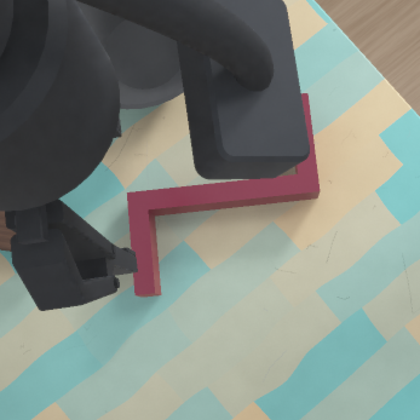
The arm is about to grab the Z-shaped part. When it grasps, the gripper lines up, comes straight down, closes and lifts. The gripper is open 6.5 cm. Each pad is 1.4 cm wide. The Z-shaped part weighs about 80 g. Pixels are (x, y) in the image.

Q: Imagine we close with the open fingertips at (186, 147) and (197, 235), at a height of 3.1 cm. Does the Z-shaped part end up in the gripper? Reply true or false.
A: false
